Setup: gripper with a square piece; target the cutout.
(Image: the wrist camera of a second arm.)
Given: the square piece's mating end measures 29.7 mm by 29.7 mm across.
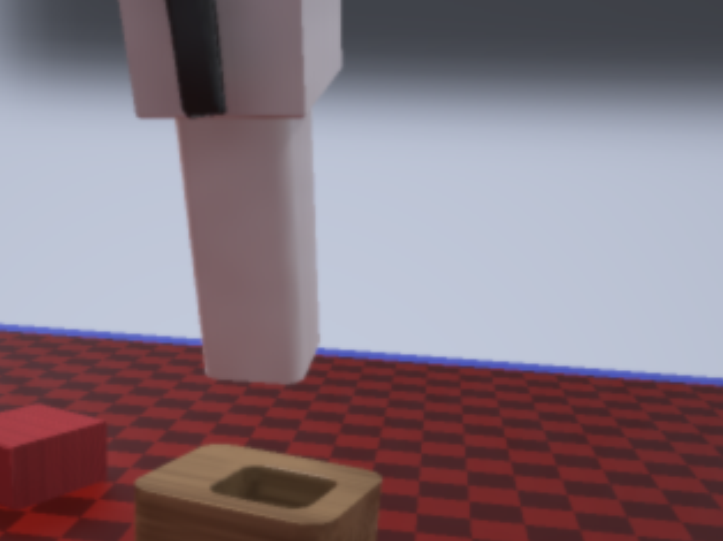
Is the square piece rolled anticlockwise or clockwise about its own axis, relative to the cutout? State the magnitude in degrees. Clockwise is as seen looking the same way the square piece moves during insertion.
Anticlockwise, 10°
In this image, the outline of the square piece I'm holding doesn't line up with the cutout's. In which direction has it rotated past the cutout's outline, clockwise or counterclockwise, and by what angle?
Counterclockwise, 10°.
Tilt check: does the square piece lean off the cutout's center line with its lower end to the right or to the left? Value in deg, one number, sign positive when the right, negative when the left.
+6
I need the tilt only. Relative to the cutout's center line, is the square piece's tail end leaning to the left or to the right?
Left
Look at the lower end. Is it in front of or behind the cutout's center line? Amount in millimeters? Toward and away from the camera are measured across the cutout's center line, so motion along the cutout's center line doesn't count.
Behind, 2.4 mm
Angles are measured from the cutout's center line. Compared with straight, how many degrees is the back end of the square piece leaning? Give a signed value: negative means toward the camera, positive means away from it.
-17°
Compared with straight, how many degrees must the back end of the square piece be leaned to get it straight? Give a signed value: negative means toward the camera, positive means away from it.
+17°
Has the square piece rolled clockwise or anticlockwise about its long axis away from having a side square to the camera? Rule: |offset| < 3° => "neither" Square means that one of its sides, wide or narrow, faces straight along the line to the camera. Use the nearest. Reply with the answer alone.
Clockwise
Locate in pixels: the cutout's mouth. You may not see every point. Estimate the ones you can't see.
[274, 485]
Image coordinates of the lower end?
[263, 356]
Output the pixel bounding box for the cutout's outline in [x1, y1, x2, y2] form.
[203, 462, 343, 511]
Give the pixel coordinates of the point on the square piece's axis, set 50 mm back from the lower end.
[250, 188]
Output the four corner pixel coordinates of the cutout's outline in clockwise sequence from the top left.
[203, 490], [250, 462], [343, 480], [302, 511]
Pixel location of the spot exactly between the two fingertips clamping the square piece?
[238, 120]
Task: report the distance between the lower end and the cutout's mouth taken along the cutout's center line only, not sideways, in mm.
39.4 mm
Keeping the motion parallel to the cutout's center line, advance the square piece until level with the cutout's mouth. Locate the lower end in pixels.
[257, 481]
